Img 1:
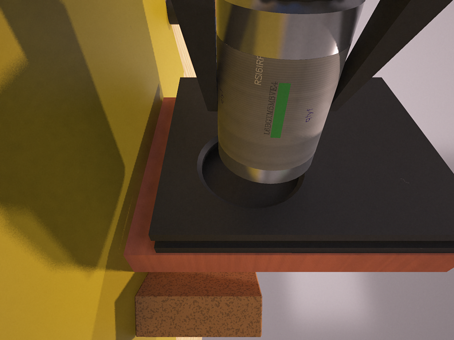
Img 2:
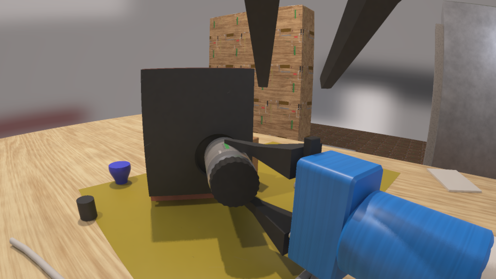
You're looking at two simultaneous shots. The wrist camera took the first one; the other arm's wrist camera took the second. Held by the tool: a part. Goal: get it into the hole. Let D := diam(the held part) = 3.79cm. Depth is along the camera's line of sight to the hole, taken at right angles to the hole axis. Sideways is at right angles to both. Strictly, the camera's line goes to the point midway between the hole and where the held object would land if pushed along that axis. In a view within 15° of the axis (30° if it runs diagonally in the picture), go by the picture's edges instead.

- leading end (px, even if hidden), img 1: (264, 151)
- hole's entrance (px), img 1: (250, 163)
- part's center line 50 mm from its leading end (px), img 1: (284, 20)
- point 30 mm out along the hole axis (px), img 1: (256, 108)
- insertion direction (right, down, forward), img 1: [0.00, 0.67, 0.74]
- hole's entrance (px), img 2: (218, 157)
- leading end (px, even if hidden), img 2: (223, 155)
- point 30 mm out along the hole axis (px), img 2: (223, 167)
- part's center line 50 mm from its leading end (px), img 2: (231, 174)
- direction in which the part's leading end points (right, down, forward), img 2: [-0.20, -0.24, 0.95]
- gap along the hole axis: 10.9 mm
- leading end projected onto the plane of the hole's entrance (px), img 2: (222, 152)
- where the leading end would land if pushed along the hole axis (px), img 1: (261, 169)
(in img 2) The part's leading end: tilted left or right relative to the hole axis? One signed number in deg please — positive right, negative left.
2
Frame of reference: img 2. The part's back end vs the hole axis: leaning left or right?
left
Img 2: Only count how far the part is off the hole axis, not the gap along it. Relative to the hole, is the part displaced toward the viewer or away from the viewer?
Toward the viewer
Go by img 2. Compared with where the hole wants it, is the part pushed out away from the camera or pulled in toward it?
Pulled in
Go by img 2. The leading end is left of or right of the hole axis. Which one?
right
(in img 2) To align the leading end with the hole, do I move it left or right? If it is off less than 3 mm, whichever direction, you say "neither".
left
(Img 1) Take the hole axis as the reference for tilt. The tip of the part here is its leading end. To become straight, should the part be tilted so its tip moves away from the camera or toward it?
It should be tilted so its tip moves away from the camera.
